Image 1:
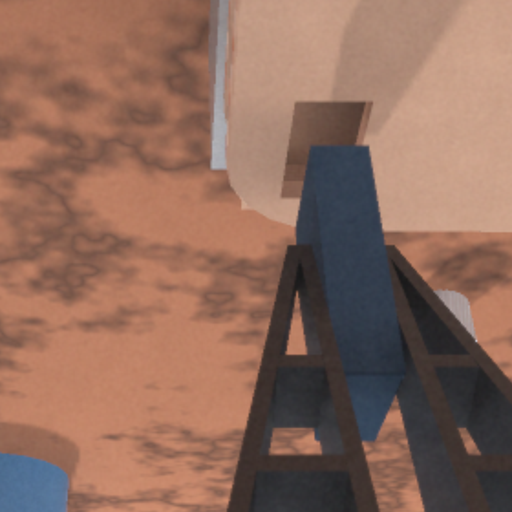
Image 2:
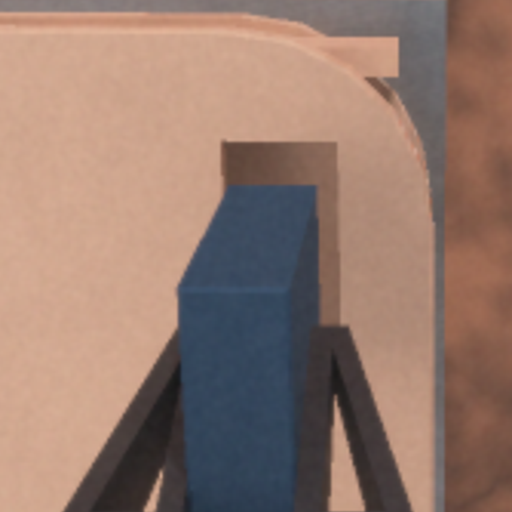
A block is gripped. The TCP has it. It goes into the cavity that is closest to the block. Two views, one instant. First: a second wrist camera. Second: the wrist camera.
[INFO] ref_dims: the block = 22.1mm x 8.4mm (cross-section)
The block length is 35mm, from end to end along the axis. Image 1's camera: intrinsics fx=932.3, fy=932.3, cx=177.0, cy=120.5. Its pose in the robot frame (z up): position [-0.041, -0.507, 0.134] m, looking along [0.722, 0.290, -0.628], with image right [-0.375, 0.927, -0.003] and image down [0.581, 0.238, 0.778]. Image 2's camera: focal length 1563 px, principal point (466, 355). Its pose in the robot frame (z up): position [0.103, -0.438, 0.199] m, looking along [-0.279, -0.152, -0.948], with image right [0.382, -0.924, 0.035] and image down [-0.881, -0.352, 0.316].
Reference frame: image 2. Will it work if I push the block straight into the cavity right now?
Yes. It's lined up and straight, so slide it straight in.

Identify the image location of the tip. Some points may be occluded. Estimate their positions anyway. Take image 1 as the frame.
(329, 188)

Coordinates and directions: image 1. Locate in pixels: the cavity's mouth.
(323, 153)

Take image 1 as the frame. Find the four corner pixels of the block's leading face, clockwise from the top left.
(310, 143), (368, 143), (346, 227), (294, 227)

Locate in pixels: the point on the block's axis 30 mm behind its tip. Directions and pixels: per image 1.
(353, 375)

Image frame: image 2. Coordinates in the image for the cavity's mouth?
(282, 266)

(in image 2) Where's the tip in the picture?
(276, 297)

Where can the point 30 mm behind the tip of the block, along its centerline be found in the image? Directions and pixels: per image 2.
(245, 407)

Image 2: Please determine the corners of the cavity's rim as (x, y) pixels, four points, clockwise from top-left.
(220, 141), (337, 141), (342, 384), (230, 384)

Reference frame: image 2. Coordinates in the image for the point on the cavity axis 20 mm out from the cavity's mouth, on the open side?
(265, 325)

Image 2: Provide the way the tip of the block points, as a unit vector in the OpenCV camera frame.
[-0.03, -0.32, 0.95]

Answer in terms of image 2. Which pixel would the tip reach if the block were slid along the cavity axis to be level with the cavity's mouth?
(282, 276)

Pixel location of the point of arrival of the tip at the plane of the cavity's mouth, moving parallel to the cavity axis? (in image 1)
(324, 148)
